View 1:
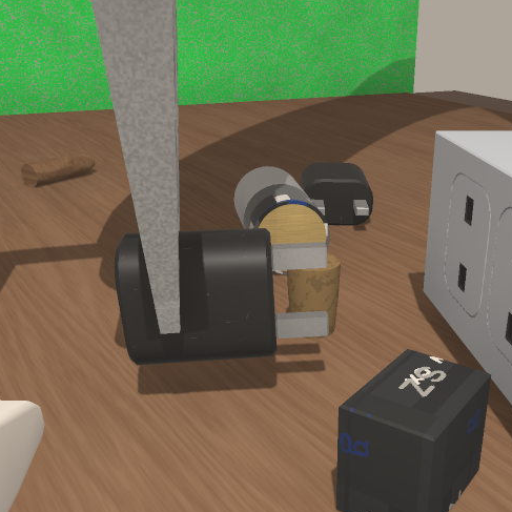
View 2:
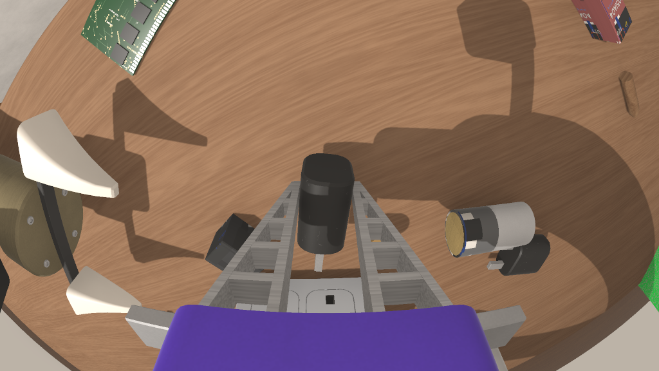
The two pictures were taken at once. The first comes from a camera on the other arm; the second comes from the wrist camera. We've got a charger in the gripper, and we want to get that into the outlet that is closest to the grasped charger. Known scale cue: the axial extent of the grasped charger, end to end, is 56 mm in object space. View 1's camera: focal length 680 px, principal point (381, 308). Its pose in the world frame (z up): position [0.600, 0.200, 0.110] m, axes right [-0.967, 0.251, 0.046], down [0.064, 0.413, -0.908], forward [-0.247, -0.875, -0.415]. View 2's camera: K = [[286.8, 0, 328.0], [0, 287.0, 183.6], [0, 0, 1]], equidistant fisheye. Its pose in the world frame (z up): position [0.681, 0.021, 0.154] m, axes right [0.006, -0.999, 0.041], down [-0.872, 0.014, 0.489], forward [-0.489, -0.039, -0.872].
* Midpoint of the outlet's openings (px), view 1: (465, 244)
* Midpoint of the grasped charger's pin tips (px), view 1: (327, 289)
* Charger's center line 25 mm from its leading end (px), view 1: (240, 294)
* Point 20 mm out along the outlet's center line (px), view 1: (403, 247)
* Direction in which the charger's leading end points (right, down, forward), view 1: [0.99, -0.06, 0.15]
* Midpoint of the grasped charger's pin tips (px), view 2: (318, 255)
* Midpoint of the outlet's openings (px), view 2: (330, 312)
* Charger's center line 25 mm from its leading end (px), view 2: (322, 219)
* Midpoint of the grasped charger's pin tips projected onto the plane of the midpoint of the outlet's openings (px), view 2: (319, 301)
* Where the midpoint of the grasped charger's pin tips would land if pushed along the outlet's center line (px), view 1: (470, 281)
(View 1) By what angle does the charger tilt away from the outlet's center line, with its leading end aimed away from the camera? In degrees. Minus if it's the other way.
-6
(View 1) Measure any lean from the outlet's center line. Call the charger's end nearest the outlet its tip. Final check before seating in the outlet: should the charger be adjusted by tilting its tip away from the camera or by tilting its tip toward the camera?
It should be adjusted by tilting its tip 6° away from the camera.
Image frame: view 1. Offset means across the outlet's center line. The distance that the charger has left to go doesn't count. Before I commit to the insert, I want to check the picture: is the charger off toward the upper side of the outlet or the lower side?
It's off toward the lower side in the picture.
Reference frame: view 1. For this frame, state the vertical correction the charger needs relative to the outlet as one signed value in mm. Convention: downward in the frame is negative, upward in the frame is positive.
+11.4 mm
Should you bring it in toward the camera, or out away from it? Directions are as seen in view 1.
Out away from it
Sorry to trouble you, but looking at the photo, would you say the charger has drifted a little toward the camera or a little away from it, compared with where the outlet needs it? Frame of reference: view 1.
toward
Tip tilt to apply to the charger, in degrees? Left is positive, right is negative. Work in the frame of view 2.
-5°
